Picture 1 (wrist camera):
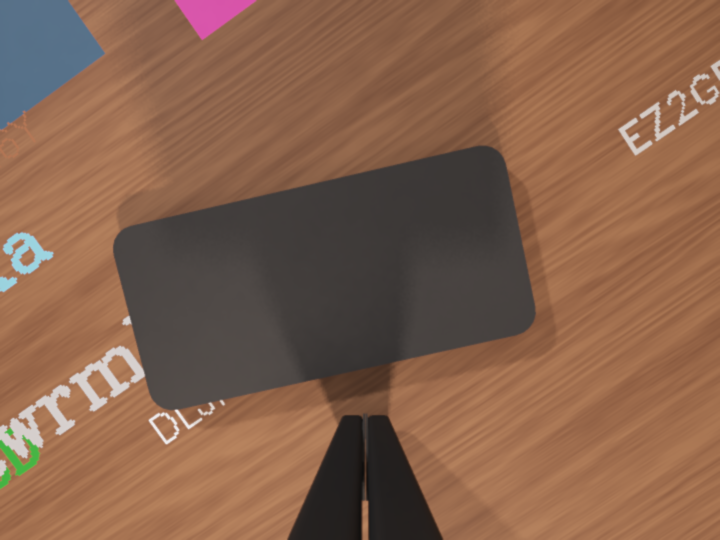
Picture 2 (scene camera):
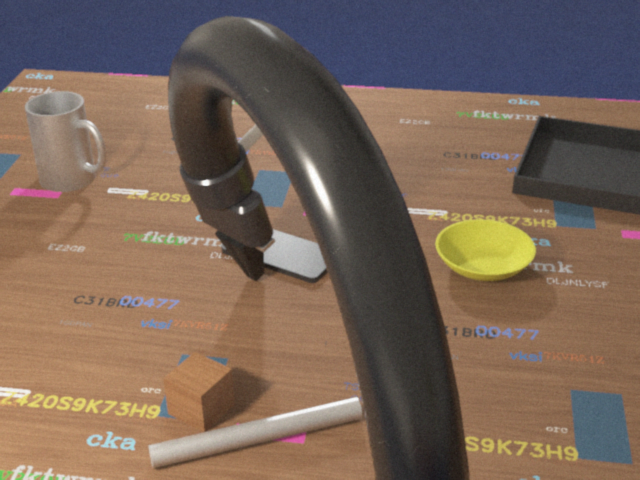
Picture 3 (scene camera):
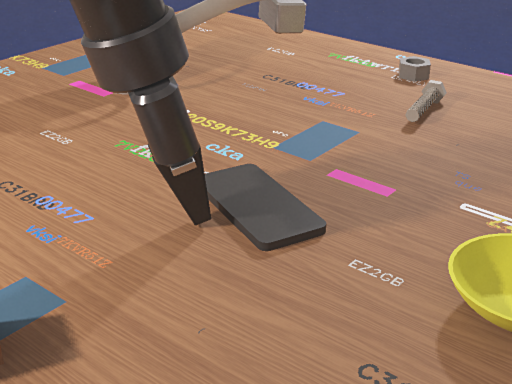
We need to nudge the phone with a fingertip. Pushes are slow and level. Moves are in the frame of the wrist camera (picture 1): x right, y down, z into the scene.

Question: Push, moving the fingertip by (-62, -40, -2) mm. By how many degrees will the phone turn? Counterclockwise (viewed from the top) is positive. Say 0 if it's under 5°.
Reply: -25
